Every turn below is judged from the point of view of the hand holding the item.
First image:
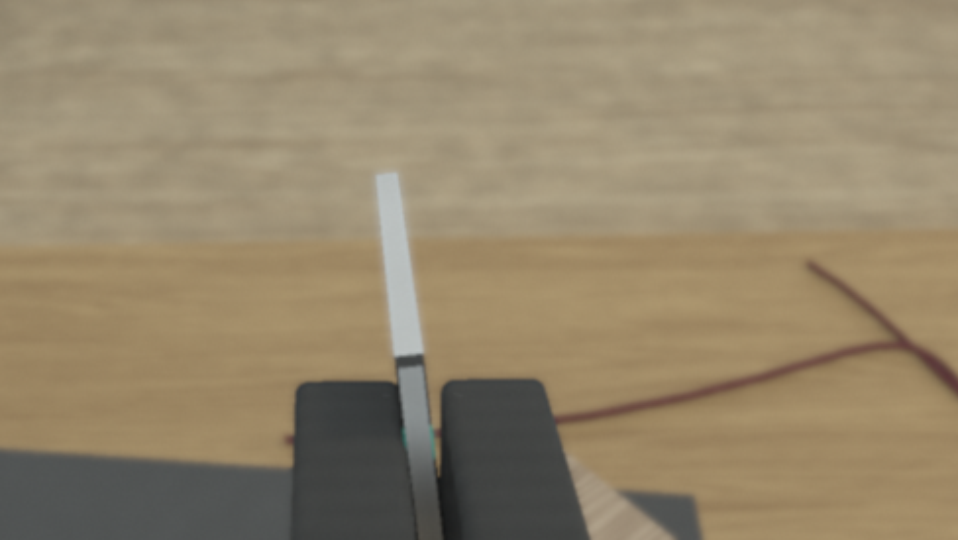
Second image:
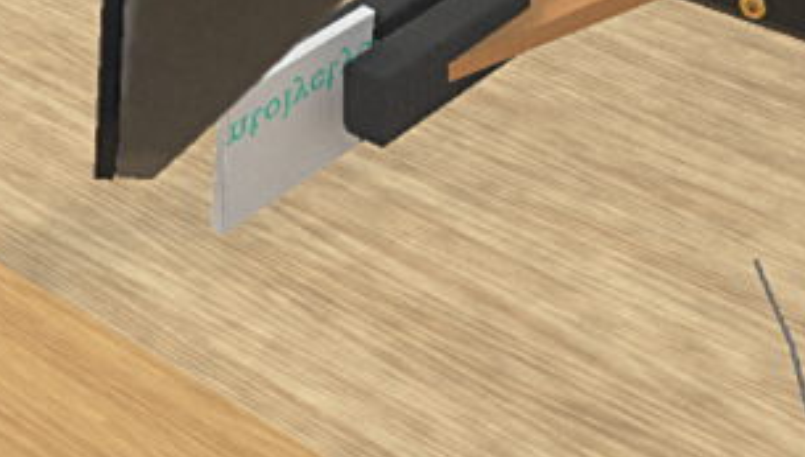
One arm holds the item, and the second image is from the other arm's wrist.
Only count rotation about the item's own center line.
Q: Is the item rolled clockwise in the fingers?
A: No
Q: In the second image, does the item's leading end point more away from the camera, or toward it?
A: Toward
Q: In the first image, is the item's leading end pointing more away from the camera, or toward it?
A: Away
